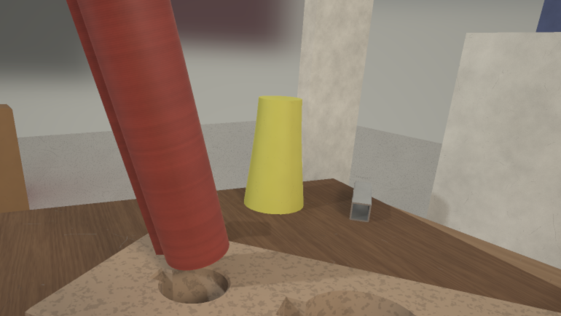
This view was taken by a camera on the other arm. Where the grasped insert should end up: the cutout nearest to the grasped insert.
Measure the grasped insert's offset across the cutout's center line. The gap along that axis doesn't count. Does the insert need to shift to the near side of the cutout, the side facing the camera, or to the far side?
near
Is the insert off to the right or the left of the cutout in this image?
The right
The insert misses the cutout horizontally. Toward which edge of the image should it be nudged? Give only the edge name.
left
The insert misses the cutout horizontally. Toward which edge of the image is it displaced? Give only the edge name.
right
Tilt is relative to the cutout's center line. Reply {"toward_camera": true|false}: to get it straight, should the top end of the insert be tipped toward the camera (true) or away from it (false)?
{"toward_camera": false}
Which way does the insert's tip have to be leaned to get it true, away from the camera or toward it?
Toward
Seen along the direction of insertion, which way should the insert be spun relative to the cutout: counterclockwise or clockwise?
It should be spun clockwise.
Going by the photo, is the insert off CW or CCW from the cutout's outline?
It's off 6° CCW.
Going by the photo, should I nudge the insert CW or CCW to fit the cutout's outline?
Nudge it 6° CW.
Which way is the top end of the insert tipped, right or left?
It's tipped left.
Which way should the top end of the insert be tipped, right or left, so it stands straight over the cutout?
It should be tipped right.
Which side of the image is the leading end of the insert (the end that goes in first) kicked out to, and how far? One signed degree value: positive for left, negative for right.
-13°
